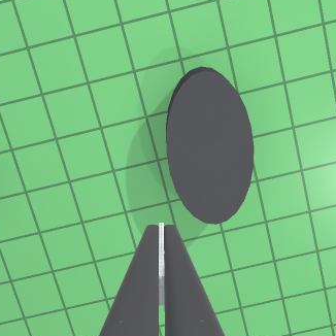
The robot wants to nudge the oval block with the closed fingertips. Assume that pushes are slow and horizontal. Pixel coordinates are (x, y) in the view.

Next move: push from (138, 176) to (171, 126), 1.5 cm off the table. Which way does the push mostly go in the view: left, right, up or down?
up

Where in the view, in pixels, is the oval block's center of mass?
(208, 145)

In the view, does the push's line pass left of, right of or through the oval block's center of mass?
Left of it

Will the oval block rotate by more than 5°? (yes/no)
yes
